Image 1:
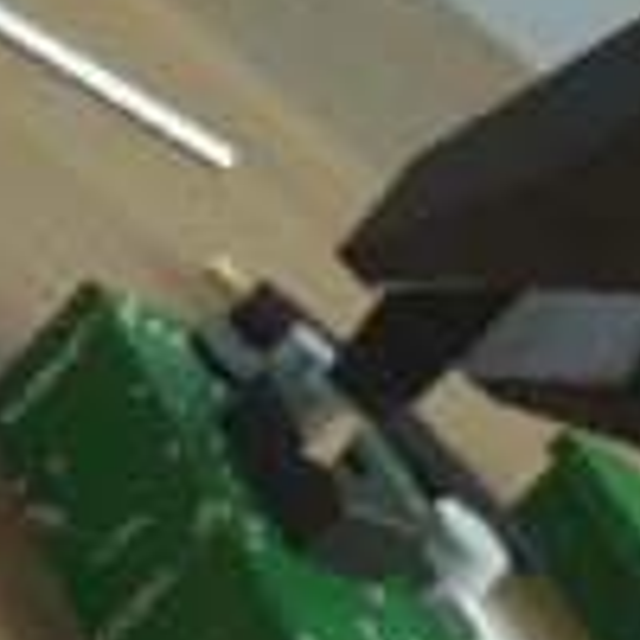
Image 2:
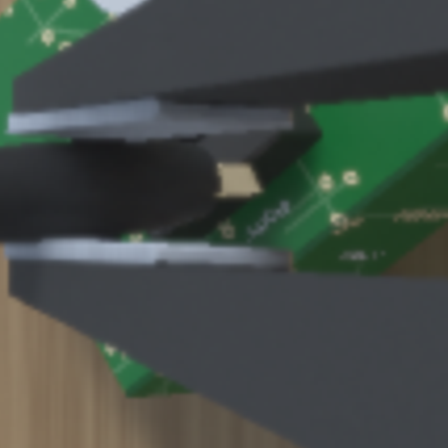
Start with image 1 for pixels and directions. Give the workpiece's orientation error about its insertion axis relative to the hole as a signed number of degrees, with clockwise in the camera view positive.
36°
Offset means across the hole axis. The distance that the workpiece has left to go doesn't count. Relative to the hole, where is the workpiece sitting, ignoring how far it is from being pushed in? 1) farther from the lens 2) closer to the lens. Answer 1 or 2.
2
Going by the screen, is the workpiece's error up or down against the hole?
The error is up on the screen.
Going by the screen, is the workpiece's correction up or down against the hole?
The correction is down on the screen.
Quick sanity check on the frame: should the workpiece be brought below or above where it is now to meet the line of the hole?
Below
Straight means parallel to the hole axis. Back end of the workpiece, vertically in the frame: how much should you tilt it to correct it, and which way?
3°, down
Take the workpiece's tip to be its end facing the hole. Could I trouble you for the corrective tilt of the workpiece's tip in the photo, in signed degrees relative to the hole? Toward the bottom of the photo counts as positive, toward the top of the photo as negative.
-3°
